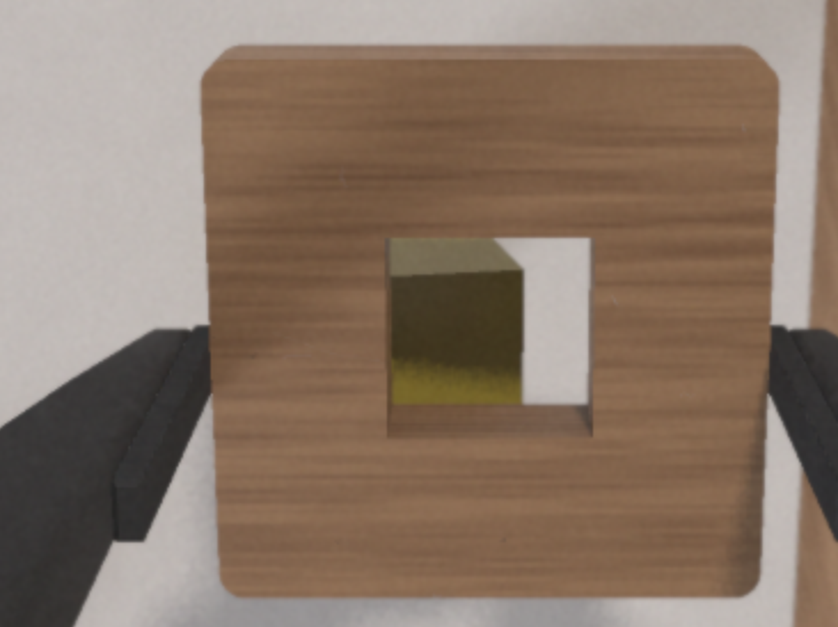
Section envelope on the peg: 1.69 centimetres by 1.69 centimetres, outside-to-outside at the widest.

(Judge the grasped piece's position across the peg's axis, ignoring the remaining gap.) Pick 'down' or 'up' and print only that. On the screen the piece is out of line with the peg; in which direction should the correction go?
down

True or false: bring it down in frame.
True

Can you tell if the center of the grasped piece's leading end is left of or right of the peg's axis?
Right

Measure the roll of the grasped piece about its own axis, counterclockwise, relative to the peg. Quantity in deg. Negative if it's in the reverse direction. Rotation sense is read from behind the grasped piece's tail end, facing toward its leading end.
0

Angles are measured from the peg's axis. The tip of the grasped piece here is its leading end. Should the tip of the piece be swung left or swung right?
It should be swung left.
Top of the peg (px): (444, 352)
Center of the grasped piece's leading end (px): (489, 310)
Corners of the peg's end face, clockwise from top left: (363, 277), (524, 269), (522, 424), (365, 435)
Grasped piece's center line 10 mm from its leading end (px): (489, 338)
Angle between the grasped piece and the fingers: 0 deg
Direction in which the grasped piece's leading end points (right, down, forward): [0.00, -0.26, 0.96]

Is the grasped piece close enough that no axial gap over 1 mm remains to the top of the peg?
No
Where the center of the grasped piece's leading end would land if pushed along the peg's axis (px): (459, 275)
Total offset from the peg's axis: 0.8 cm
